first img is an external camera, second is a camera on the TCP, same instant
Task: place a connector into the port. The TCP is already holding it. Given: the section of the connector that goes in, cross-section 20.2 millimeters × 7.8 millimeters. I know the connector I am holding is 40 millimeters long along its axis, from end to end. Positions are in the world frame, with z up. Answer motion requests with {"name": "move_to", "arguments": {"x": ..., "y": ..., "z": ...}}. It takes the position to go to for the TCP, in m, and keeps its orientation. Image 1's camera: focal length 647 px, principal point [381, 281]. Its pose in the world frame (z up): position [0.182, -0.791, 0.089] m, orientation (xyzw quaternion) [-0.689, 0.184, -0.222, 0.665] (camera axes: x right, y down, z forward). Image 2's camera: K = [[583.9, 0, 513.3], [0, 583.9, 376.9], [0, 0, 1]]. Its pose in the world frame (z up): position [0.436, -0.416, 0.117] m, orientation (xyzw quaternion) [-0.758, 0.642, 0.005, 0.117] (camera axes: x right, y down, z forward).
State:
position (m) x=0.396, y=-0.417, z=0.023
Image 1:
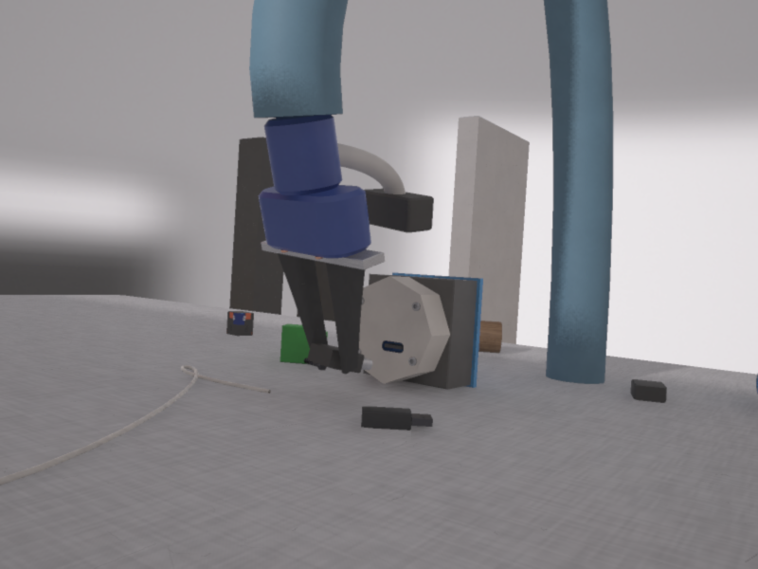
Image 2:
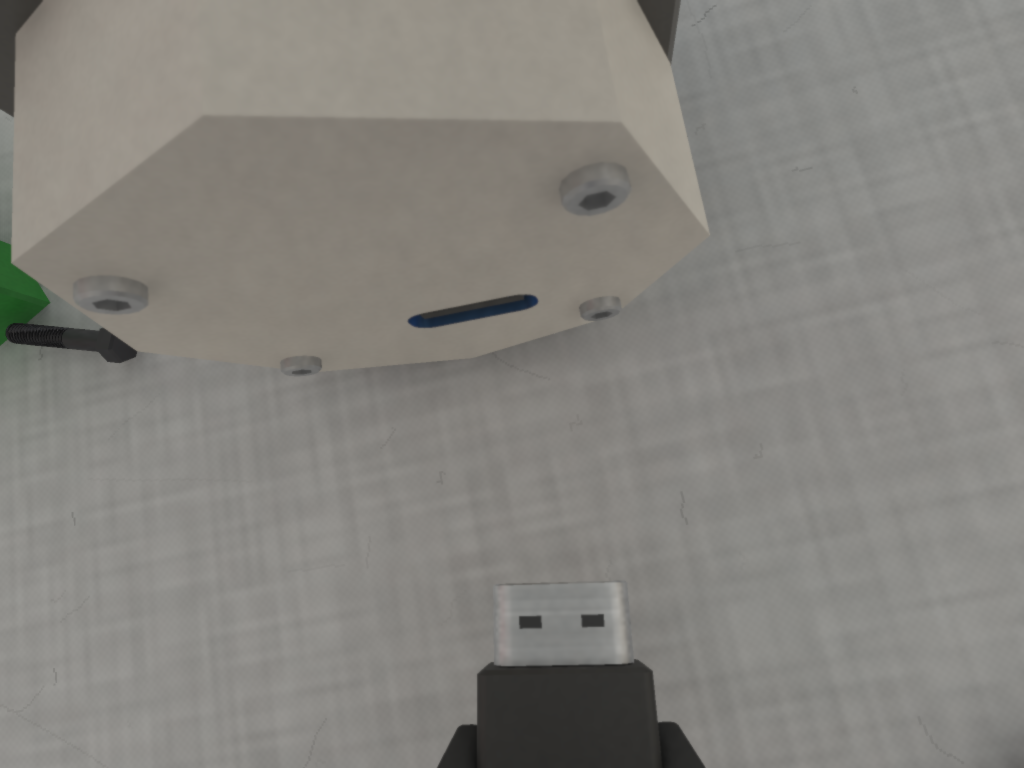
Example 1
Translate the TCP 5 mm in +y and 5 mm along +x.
{"name": "move_to", "arguments": {"x": 0.401, "y": -0.412, "z": 0.023}}
